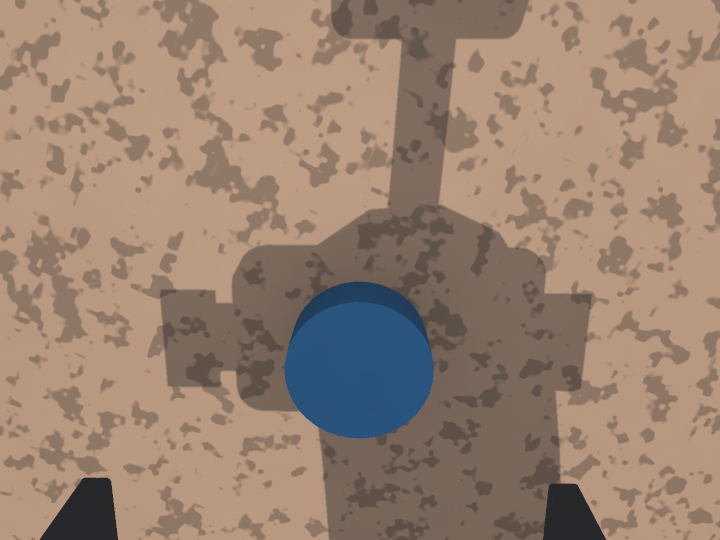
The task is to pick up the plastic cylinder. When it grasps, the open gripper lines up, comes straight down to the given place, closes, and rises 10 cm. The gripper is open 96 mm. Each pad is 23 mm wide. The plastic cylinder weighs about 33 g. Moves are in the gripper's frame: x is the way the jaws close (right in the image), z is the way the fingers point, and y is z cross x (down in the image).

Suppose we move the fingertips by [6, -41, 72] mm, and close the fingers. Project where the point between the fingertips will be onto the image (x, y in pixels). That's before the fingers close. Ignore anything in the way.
[362, 260]

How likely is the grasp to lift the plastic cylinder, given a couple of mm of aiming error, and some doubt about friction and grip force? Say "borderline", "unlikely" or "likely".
unlikely
